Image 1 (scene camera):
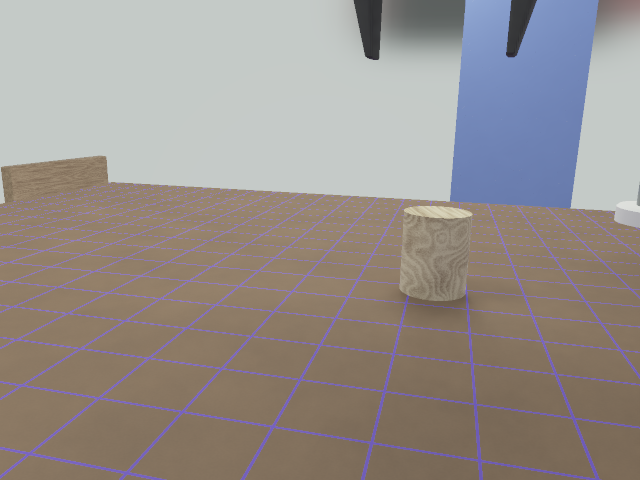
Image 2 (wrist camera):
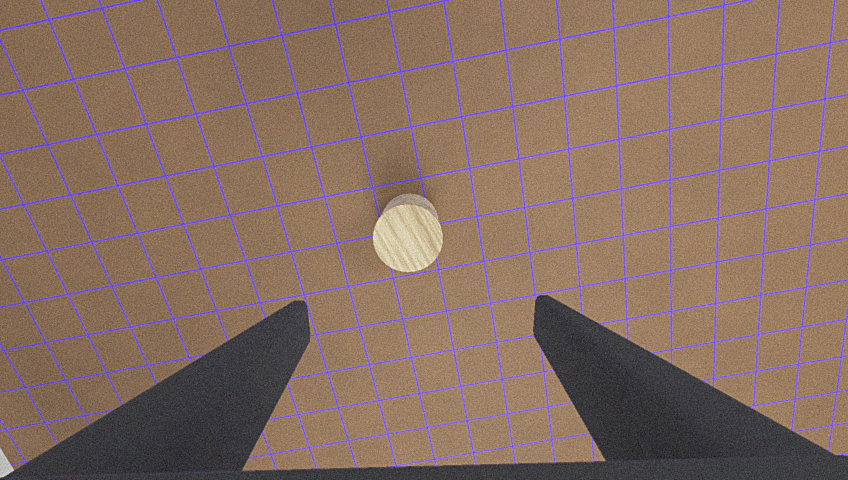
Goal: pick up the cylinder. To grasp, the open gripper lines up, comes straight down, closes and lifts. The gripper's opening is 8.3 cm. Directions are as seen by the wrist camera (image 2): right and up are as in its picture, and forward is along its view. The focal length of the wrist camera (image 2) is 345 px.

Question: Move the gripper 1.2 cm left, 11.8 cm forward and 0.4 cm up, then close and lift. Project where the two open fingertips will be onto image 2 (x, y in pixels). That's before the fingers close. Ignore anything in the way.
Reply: (346, 276) and (463, 273)

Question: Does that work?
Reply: No
